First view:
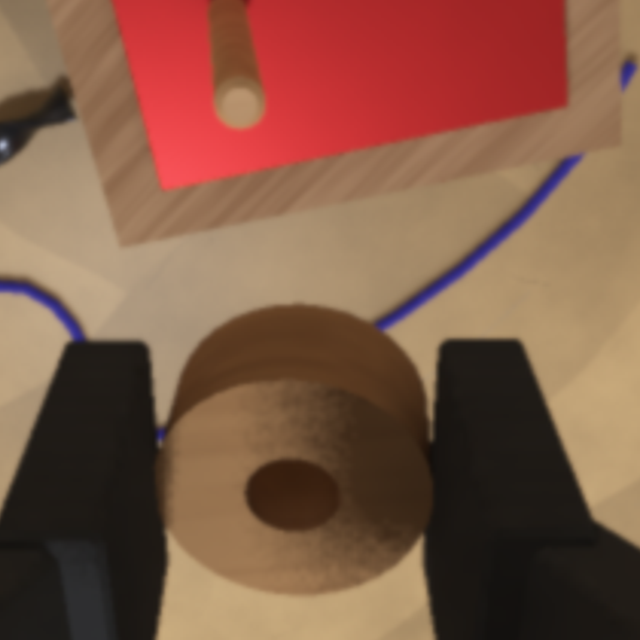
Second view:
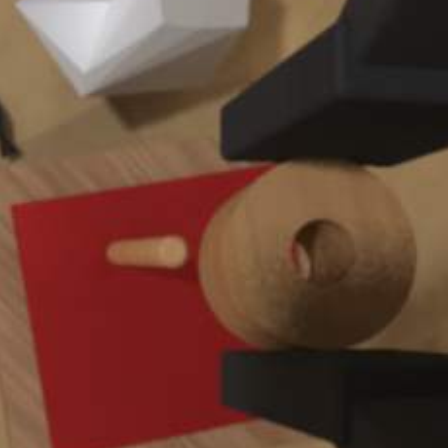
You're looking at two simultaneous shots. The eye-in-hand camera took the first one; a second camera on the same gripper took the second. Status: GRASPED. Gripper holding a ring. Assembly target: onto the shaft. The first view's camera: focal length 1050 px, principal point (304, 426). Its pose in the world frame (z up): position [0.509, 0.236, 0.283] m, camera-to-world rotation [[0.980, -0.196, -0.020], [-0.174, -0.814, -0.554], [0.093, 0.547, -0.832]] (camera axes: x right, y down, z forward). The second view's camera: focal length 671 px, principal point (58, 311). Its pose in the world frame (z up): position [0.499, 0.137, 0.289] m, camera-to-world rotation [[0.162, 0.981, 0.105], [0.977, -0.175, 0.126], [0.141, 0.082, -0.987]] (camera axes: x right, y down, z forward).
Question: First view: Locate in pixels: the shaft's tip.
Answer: (240, 105)
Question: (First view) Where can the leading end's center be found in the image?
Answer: (301, 412)
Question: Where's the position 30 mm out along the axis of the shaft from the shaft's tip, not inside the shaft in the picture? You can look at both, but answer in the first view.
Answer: (250, 175)
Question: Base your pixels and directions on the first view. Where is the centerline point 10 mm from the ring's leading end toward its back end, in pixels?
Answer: (294, 478)
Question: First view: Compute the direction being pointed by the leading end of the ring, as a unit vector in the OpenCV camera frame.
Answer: [0.06, -0.59, 0.80]
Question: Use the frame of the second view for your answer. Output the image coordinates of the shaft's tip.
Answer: (175, 251)
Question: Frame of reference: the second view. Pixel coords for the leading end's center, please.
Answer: (281, 266)
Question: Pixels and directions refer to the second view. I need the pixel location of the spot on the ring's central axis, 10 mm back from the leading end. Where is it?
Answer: (314, 255)
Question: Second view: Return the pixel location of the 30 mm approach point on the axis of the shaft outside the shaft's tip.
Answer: (220, 251)
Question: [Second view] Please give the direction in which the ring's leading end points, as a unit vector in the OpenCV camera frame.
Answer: [-0.09, 0.07, 0.99]
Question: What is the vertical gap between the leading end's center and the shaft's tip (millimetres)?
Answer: 73.4 mm
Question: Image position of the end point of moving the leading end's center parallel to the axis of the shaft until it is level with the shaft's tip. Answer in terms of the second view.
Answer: (143, 261)
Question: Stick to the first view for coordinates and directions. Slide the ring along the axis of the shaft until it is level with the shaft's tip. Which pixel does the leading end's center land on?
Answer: (258, 157)
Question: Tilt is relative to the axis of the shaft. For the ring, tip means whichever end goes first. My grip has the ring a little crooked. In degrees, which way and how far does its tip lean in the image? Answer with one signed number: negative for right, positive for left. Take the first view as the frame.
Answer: -9°
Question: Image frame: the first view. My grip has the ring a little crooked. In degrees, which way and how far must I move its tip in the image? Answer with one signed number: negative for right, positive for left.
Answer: 9°
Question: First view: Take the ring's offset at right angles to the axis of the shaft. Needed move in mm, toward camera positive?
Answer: 8.3 mm
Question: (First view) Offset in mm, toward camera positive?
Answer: -8.3 mm
